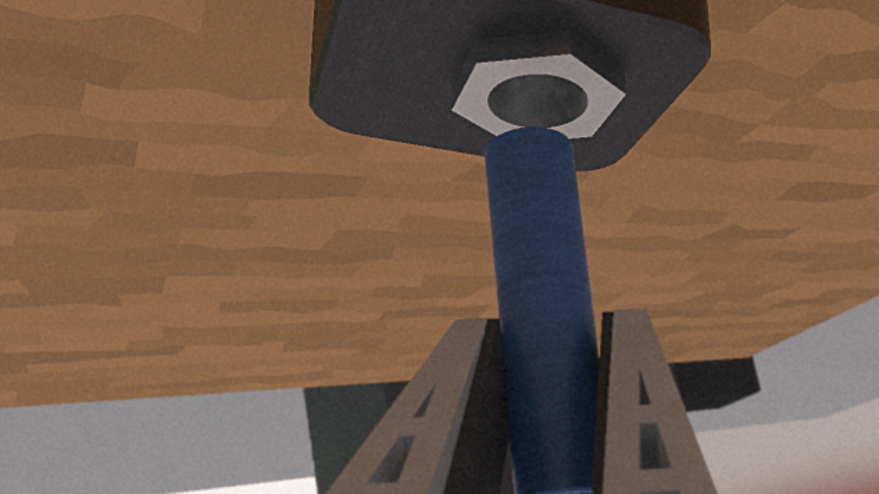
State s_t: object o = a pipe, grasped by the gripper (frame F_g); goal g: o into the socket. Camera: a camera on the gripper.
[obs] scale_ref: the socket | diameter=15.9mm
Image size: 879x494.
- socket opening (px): (538, 102)
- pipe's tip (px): (528, 151)
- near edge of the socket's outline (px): (537, 74)
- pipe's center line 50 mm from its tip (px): (564, 481)
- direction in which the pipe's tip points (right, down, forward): [-0.12, -0.93, 0.35]
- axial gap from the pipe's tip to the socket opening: 1.20 cm
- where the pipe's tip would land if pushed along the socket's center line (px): (527, 81)
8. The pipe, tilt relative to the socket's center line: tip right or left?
left
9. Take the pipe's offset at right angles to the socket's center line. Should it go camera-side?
No.
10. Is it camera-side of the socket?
Yes.
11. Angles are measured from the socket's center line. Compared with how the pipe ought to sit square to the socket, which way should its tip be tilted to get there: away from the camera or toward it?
Toward it
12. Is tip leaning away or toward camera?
away
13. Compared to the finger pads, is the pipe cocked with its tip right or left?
left
